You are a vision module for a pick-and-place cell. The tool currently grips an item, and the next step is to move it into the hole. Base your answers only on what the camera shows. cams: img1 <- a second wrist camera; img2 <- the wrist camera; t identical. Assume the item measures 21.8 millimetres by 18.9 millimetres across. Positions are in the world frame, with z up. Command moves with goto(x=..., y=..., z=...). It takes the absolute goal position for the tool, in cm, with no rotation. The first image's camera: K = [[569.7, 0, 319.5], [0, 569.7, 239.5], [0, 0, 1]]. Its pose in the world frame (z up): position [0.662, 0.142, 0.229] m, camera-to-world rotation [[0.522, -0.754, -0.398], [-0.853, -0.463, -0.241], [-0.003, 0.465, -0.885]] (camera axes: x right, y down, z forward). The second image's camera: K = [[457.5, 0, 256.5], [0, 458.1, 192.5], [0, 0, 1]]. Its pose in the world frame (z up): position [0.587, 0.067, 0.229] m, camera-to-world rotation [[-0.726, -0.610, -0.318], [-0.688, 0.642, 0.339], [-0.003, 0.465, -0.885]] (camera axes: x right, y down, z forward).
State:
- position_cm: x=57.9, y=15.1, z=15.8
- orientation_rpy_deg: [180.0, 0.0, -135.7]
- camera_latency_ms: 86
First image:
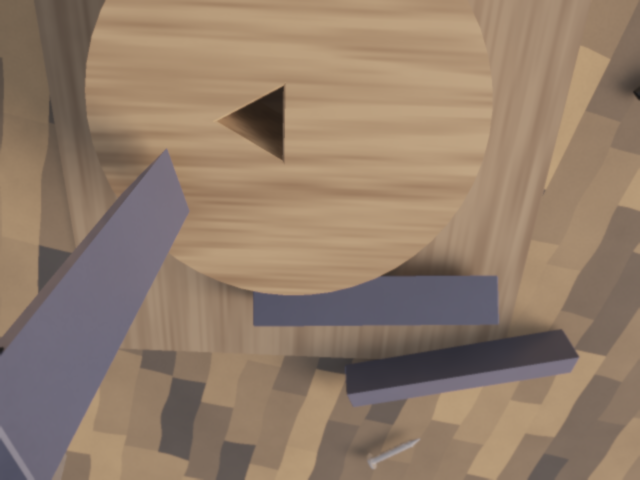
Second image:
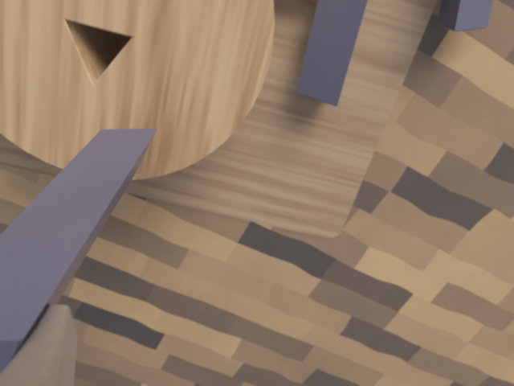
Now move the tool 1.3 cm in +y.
goto(x=57.9, y=16.4, z=15.8)
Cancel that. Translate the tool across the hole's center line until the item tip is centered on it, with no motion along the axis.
goto(x=61.1, y=13.3, z=15.8)
